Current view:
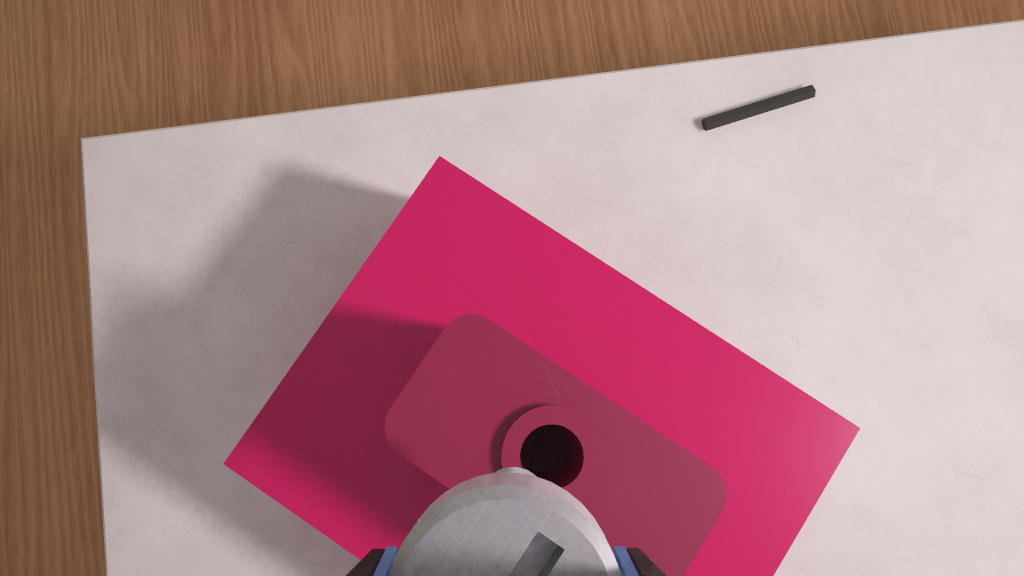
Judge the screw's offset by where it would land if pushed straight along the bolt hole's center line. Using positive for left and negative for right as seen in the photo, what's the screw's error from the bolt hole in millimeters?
+13.0 mm
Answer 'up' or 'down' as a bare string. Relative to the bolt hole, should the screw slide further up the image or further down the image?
up
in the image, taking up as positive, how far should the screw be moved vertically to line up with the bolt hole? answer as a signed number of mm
+9.9 mm
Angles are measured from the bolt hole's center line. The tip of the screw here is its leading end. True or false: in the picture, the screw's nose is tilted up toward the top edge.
True
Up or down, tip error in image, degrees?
Up 2°
